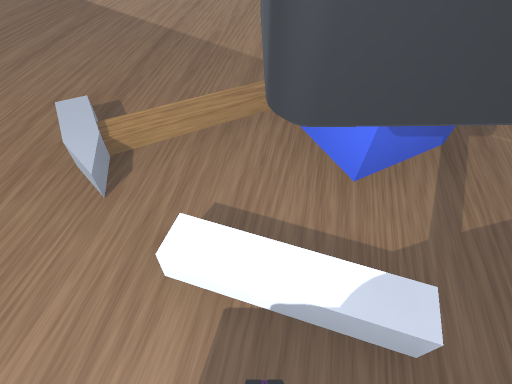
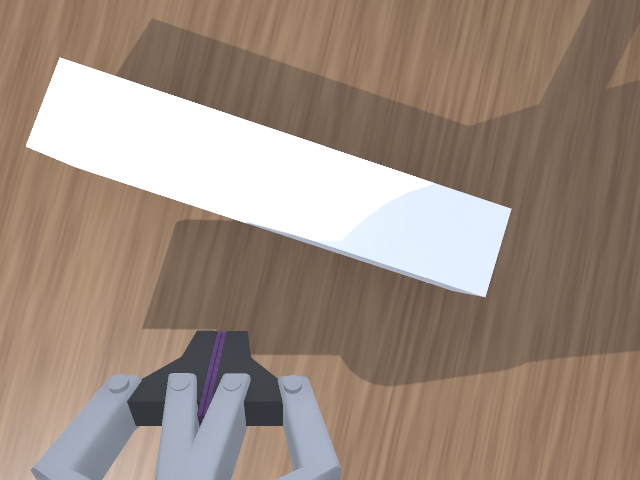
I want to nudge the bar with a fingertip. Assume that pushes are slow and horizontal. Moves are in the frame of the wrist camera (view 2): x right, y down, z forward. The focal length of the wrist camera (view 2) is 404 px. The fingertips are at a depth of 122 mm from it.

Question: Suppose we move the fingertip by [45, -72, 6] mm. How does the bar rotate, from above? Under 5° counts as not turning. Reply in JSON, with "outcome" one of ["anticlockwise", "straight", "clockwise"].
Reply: {"outcome": "anticlockwise"}

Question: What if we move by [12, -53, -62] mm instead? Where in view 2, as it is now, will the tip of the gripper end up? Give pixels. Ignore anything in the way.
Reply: [206, 91]
